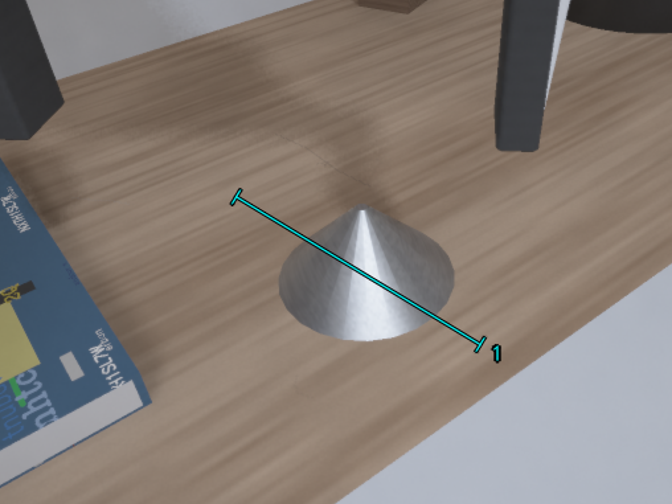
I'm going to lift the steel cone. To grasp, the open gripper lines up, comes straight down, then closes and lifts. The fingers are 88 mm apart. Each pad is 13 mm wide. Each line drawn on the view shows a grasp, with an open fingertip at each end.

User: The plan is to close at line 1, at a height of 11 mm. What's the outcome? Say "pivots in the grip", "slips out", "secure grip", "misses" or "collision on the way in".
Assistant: slips out
